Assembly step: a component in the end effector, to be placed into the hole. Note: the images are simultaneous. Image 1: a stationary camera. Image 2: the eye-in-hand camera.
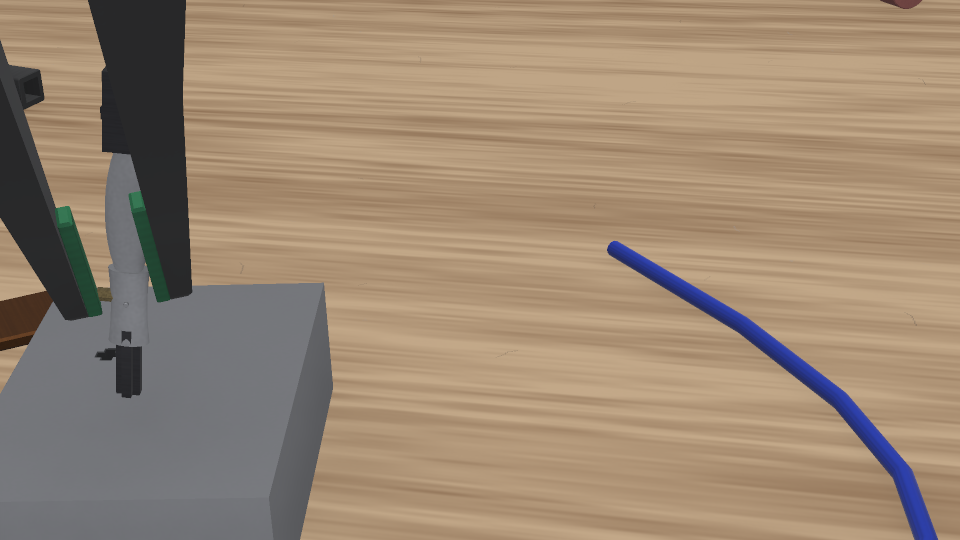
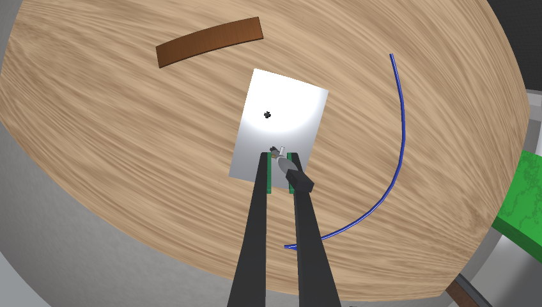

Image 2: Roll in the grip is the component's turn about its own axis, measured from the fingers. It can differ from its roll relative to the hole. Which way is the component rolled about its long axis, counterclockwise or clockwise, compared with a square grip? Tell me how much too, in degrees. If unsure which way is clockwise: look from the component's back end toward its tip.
Clockwise, 16 degrees
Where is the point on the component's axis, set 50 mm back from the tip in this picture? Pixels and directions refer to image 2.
(295, 176)
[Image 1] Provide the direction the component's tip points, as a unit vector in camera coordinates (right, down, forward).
[-0.09, 0.90, 0.43]
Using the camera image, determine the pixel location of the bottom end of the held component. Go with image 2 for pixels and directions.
(272, 149)
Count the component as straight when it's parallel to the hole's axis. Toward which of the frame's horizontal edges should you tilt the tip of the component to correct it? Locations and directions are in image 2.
Toward the bottom edge
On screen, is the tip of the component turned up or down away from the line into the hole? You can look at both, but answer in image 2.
up
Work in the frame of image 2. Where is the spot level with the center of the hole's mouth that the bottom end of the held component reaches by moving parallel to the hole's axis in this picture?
(272, 148)
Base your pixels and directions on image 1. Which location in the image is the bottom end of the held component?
(129, 392)
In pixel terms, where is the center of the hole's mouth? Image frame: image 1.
(108, 354)
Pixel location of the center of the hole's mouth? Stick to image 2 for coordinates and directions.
(267, 114)
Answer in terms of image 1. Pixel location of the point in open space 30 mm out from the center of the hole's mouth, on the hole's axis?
(87, 214)
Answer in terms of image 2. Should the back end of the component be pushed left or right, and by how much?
Left, 7°
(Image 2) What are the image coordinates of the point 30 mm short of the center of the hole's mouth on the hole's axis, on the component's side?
(271, 118)
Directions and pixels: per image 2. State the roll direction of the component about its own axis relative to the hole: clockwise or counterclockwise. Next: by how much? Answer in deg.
Clockwise, 1 degree
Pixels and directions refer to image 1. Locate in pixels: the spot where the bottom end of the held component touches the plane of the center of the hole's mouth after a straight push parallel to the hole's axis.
(131, 411)
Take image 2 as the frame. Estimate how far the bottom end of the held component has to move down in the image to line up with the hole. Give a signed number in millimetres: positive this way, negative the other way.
-24.2
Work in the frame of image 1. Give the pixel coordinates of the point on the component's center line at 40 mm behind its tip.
(129, 192)
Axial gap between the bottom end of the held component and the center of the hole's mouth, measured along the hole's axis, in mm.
4.1 mm
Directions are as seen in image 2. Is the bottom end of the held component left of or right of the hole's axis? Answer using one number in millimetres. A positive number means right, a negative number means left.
3.5
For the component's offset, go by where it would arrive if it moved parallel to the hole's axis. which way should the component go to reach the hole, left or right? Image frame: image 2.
left
